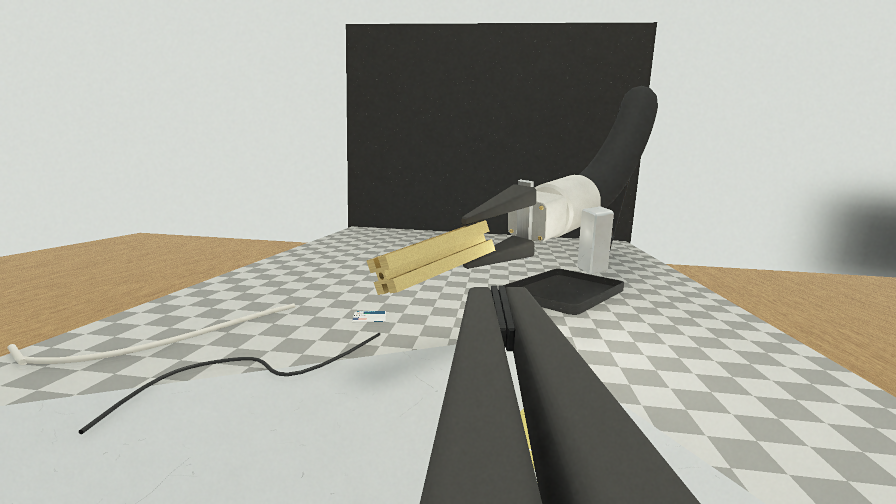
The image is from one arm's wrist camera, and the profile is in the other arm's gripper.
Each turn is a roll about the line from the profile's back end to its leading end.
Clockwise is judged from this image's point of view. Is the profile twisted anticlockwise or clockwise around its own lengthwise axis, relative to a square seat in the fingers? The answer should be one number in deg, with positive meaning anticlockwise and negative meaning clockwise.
22.6

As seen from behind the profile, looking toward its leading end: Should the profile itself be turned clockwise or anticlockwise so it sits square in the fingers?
anticlockwise

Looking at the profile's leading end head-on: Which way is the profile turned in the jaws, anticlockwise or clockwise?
anticlockwise
